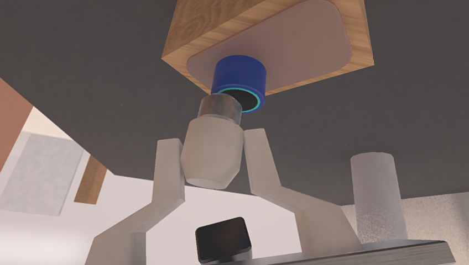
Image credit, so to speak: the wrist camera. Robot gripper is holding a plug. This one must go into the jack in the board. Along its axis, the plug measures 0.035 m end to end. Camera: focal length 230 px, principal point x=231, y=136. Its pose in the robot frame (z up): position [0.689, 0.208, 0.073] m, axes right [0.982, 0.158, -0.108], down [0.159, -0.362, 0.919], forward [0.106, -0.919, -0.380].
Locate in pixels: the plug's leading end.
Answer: x=222, y=101

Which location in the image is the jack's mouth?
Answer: x=237, y=101

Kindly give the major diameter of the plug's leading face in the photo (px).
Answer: 29 px

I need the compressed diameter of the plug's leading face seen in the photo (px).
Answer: 15 px

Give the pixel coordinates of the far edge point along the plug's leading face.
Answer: x=222, y=108

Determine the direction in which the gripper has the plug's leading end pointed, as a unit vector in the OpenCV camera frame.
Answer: [0.15, -0.90, 0.41]

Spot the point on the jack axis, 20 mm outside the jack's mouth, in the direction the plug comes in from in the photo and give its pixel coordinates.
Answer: x=232, y=143

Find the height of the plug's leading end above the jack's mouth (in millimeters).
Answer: 3.0 mm

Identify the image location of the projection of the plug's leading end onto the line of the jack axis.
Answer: x=236, y=106

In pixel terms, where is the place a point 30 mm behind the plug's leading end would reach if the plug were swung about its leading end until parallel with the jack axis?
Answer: x=212, y=170

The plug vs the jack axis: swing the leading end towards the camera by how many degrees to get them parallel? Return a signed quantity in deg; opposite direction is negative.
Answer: 2

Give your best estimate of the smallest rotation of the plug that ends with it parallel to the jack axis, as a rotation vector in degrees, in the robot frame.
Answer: [1, 3, 0]

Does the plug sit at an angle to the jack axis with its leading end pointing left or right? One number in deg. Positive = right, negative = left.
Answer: 3

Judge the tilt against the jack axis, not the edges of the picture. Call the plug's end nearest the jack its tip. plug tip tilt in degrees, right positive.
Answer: 3

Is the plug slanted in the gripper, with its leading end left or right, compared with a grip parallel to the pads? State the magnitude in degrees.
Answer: Right, 16°

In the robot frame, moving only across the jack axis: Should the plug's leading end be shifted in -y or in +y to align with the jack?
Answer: -y

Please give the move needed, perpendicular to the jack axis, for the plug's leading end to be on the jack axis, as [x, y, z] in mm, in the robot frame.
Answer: [6.4, -2.5, 0.0]

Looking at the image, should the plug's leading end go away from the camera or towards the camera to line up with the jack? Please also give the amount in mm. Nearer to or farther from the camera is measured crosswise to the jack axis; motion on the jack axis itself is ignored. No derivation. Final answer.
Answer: Away, 3.1 mm

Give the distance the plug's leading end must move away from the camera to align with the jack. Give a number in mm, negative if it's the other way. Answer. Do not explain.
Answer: 3.1

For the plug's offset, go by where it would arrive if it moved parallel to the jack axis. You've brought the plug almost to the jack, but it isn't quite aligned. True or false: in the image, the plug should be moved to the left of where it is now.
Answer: False

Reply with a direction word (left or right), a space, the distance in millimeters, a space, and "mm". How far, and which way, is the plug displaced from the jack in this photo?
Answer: left 6.2 mm

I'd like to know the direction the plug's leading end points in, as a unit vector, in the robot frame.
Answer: [0.05, -0.02, -1.00]
